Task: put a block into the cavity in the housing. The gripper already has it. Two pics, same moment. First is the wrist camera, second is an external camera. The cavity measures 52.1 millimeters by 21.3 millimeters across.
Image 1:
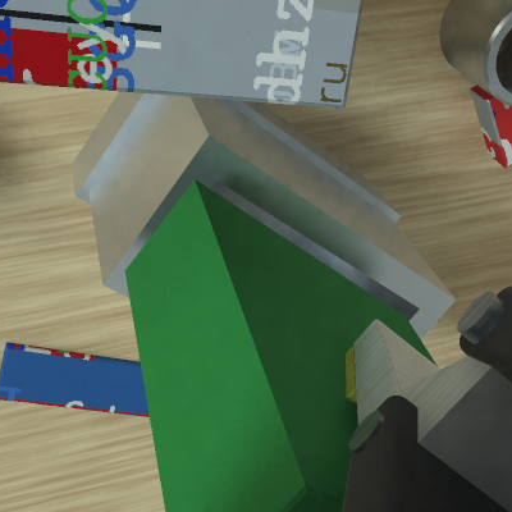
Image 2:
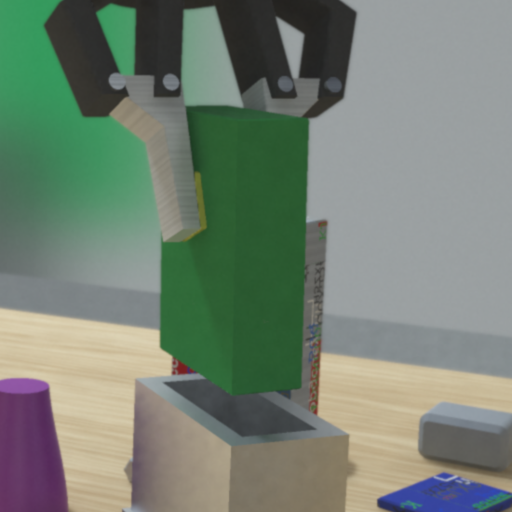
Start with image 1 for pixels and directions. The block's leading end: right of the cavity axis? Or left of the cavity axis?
Left
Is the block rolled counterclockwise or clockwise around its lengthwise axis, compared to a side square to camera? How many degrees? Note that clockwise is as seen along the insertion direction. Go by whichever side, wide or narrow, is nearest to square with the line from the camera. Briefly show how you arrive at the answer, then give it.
Across its leading end, its midline runs from (244, 331) to (308, 255)
Square to the camera, that would run from (228, 314) to (323, 274)
So it's rolled about 31° counterclockwise
Final answer: 31° counterclockwise
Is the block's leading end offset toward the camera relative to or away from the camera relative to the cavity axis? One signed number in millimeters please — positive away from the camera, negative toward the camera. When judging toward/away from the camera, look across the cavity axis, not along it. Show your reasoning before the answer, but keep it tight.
Image 1: leading end at (276, 294), cavity at (294, 293)
Image 2: leading end at (226, 368), cavity at (235, 404)
Let g be the gap along the axis, d the offset away from image 1's camera, and s the offset to the right in image 1
s ≈ -3.2 mm
In image 1 it looks -1.3 mm out along the axis: 0.57 g + 0.82 d + 0.01 s = -1.3
In image 2 it looks 9.7 mm out along the axis: 0.96 g - 0.28 d - 0.02 s = 9.7
Solving: g = 8.0 mm, d = -7.1 mm
Final answer: -7.1
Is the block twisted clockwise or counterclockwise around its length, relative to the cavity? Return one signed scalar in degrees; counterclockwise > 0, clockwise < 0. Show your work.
Across its leading end, its midline runs from (244, 331) to (308, 255)
Matched to the cavity, that would run from (245, 332) to (308, 255)
So it's rolled about 1° clockwise
Final answer: -1
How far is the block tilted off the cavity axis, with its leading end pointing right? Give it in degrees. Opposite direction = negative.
1
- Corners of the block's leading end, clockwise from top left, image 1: (194, 181), (402, 316), (340, 383), (128, 268)
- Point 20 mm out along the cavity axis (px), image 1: (324, 351)
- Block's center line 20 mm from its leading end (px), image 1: (303, 358)
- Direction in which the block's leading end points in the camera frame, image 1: [-0.29, -0.59, 0.76]
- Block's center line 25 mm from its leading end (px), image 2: (228, 278)
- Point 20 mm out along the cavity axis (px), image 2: (238, 331)
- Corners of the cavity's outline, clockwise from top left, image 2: (161, 382), (229, 376), (317, 429), (242, 437)
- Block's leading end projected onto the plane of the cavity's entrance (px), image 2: (225, 396)
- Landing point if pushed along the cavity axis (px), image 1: (265, 272)
